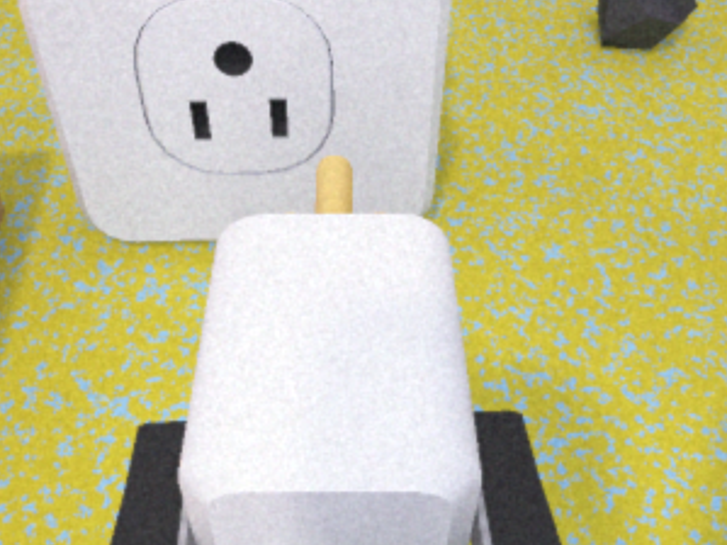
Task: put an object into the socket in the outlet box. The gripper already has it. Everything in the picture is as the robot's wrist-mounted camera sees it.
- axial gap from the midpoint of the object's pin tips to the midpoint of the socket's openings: 23 mm
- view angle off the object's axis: 40 degrees
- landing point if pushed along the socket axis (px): (330, 110)
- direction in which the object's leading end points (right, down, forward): [0.01, -0.69, 0.73]
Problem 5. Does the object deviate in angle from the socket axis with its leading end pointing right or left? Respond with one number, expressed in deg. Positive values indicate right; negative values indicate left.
2
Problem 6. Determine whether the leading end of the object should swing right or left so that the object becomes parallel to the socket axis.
left
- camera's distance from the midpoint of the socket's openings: 13.0 cm
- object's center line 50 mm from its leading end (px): (331, 536)
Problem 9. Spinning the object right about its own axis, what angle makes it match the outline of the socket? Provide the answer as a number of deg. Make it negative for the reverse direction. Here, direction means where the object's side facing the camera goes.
0
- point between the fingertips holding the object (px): (330, 429)
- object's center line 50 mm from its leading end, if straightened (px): (350, 536)
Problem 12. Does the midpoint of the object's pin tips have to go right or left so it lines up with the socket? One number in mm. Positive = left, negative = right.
15
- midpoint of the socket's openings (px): (236, 92)
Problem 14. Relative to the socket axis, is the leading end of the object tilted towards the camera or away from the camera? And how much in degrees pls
0 degrees
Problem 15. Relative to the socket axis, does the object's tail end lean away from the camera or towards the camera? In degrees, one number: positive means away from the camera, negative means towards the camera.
0
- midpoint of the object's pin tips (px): (335, 200)
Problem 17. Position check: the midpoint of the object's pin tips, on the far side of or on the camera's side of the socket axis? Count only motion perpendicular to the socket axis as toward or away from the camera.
far side
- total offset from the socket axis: 15 mm
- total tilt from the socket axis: 2 degrees
